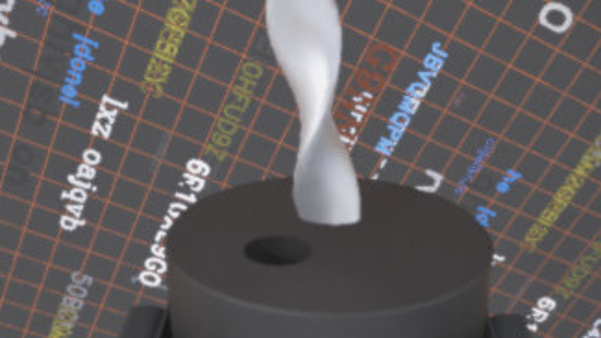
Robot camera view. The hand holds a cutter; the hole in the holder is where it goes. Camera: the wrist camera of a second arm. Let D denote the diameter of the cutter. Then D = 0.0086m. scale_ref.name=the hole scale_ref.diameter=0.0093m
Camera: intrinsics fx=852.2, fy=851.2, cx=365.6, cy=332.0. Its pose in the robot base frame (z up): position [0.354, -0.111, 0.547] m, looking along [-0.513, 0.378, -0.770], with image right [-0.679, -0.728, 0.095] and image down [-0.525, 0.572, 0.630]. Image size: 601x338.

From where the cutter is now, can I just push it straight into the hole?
No. Tilt the cutter's back end 8 degrees to the right, pivoting on its leading end. Move the cutter 7 mm to the left. Then slide it straight in.

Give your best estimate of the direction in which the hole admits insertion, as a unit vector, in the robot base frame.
[-0.69, 0.71, 0.14]

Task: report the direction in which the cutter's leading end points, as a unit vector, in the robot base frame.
[-0.78, 0.61, 0.11]

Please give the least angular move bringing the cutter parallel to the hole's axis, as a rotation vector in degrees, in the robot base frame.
[0, 2, -8]

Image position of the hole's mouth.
(278, 250)

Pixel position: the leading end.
(329, 217)

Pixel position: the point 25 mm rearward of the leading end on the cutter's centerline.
(303, 22)

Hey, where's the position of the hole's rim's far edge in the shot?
(279, 235)

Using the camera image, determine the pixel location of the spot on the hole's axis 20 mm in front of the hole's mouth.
(276, 102)

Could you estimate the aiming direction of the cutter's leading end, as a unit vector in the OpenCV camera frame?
[0.10, 0.83, 0.55]

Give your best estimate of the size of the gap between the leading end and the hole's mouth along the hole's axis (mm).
5 mm

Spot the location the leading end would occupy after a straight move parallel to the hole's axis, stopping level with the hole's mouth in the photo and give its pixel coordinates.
(328, 251)
